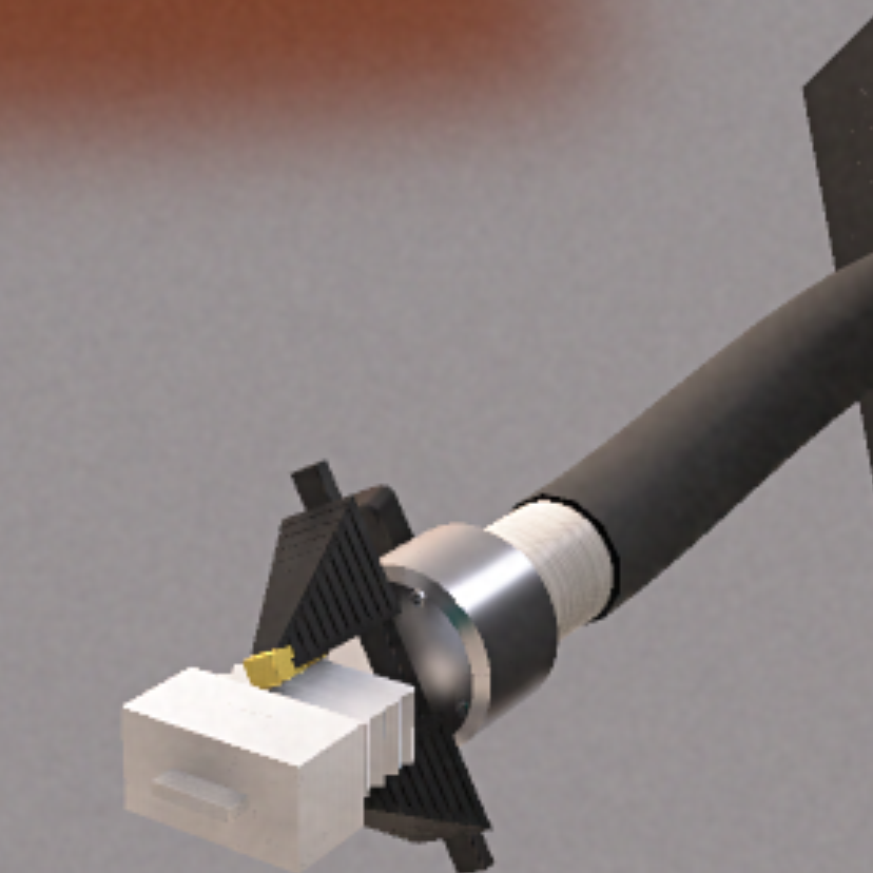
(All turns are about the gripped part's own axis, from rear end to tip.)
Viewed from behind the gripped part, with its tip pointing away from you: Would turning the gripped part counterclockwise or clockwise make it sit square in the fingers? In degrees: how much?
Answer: clockwise, 28 degrees
